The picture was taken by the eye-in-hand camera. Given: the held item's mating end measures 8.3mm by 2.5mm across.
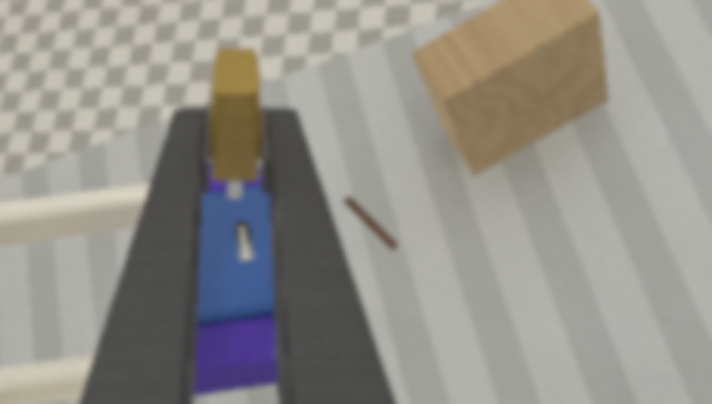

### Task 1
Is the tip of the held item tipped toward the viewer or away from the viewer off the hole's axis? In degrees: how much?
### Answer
Toward, 6.9°
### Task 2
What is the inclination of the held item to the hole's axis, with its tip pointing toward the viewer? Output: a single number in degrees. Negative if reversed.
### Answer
6.9
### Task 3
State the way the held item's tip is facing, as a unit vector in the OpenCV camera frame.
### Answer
[-0.01, 0.65, 0.76]
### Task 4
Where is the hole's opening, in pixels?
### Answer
[243, 240]
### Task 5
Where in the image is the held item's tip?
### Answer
[235, 179]
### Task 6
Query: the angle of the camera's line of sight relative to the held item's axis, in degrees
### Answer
35.3°
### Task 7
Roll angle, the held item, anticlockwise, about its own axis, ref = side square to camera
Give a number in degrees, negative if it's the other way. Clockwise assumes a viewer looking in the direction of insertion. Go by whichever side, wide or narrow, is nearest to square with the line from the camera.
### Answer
0.4
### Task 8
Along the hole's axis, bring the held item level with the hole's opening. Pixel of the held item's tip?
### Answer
[242, 240]
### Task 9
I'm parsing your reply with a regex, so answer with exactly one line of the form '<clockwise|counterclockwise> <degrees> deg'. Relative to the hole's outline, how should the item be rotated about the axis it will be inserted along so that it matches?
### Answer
counterclockwise 7.7 deg
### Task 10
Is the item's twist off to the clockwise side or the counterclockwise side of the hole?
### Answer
clockwise
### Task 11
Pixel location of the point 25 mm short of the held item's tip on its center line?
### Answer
[236, 85]
